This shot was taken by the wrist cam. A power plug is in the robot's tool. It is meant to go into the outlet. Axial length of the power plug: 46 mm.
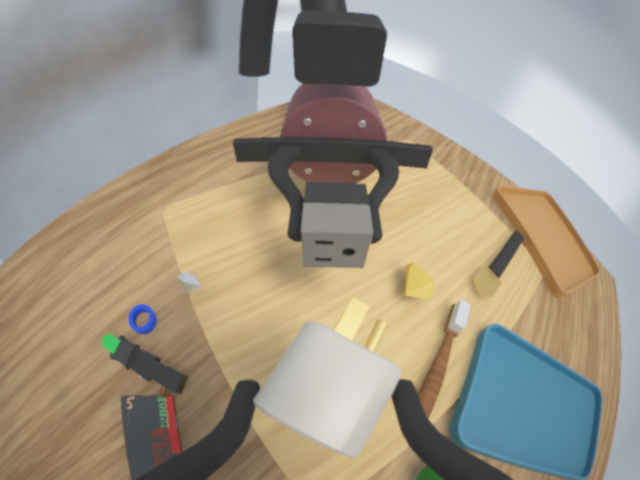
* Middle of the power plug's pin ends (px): (369, 314)
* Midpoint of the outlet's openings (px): (335, 251)
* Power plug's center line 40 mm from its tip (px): (312, 413)
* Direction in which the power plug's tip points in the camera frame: [0.50, -0.70, 0.51]
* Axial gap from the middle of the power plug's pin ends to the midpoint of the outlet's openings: 32.4 mm
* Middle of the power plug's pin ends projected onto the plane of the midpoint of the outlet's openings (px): (363, 242)

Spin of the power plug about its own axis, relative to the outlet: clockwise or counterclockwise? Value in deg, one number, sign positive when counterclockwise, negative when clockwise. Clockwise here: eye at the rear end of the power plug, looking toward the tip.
-8

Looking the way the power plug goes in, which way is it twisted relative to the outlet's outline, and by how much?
Clockwise, 8°

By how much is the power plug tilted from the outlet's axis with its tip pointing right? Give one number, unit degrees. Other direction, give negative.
28

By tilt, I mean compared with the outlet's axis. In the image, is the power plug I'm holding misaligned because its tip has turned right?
Yes

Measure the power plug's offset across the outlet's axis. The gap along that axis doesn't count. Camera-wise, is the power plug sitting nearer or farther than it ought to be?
nearer

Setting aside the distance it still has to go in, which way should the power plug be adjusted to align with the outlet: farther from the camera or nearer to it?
Farther
